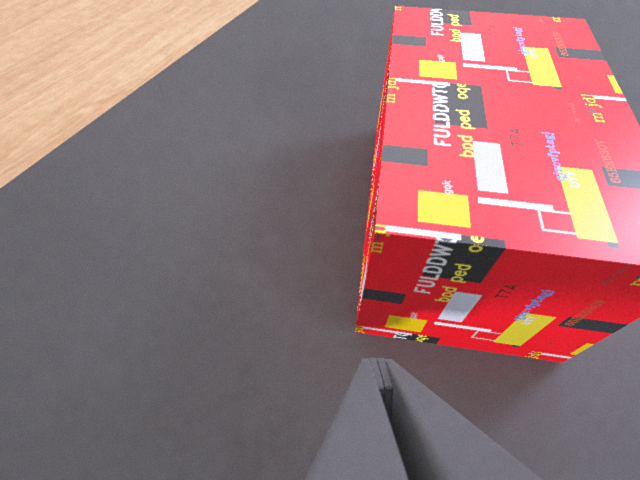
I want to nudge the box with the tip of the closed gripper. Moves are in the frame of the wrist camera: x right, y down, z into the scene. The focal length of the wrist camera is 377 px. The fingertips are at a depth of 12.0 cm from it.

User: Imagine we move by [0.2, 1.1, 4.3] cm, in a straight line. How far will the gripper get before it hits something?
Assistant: All the way
